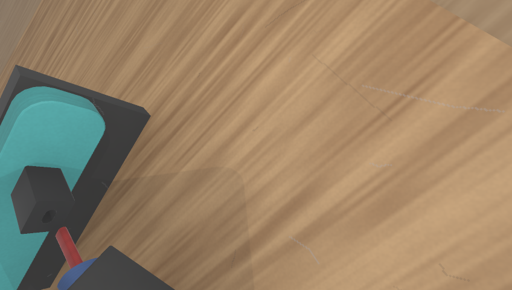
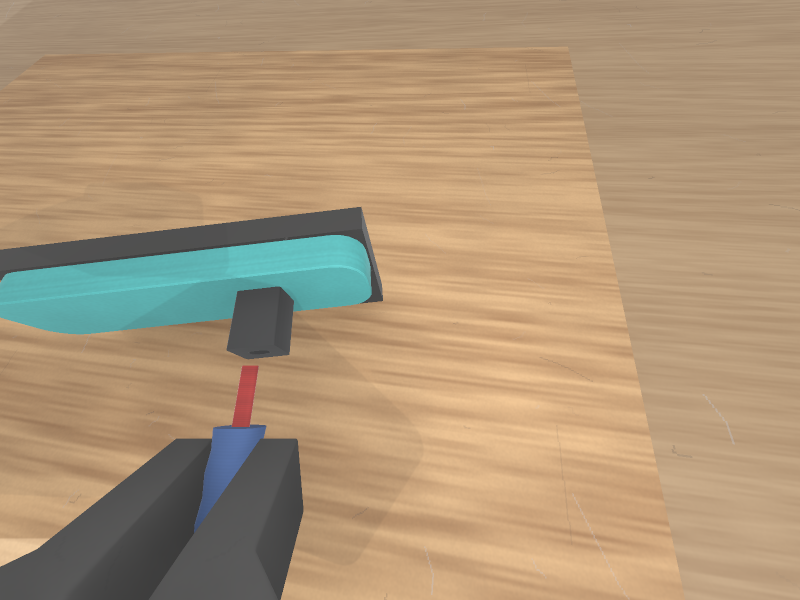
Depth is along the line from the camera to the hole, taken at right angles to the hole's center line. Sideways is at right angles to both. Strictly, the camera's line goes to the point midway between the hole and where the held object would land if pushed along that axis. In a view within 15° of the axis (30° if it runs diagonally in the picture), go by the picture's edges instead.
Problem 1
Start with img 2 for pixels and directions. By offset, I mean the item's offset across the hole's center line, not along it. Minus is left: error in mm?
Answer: -1 mm

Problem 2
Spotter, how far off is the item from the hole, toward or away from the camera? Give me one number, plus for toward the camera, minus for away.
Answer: -5 mm

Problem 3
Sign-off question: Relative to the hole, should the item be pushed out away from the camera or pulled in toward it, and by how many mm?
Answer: In toward the camera, 5 mm

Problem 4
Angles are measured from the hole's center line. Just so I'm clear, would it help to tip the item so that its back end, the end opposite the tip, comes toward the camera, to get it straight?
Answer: Yes

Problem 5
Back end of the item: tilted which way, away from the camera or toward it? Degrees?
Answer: Away from the camera, 9°

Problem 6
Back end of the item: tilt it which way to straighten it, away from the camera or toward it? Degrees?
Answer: Toward the camera, 9°
